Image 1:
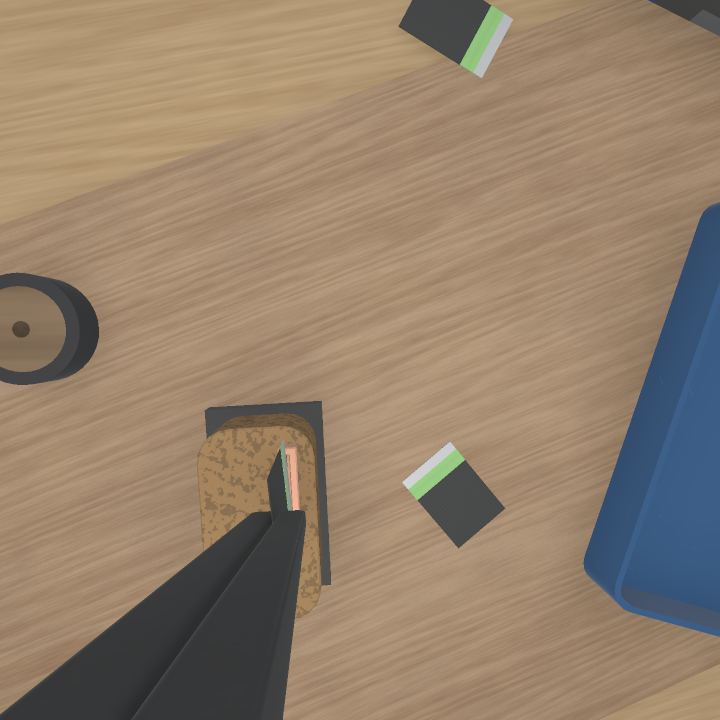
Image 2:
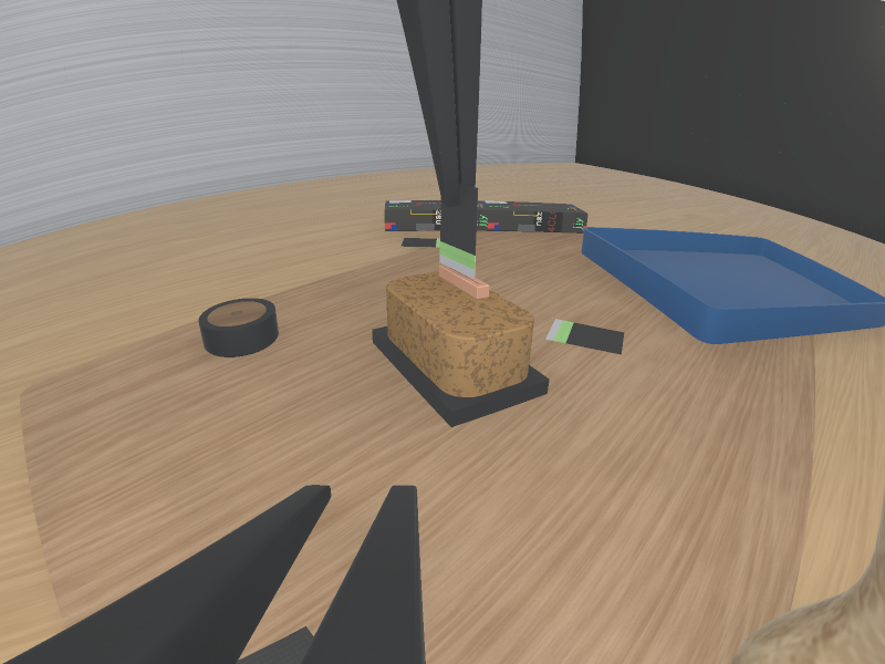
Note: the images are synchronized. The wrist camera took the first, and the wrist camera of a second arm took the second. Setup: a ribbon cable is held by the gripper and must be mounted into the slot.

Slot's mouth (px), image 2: (463, 274)
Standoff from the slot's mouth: 0.2 mm

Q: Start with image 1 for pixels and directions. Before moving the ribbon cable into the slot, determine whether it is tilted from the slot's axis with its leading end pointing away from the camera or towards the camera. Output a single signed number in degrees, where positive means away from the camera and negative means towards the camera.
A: 0
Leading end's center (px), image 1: (288, 480)

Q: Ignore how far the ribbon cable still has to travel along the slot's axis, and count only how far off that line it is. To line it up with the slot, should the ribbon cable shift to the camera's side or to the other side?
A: the other side
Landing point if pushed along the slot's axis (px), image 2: (456, 270)
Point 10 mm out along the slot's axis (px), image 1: (286, 508)

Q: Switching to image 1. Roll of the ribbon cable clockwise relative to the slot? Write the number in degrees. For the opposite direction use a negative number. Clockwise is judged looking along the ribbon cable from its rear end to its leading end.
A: -3

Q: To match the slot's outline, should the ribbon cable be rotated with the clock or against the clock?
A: with
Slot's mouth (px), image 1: (289, 496)
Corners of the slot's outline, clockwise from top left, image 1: (285, 455), (288, 455), (293, 535), (290, 536)
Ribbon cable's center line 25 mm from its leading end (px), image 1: (279, 511)
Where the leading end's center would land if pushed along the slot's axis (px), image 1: (288, 479)
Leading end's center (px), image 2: (456, 270)

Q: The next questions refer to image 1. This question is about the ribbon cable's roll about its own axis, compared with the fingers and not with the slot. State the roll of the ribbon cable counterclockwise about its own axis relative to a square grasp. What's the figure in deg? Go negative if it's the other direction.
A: 3
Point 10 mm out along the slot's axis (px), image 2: (463, 251)
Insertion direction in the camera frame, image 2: [-0.02, 0.90, 0.44]
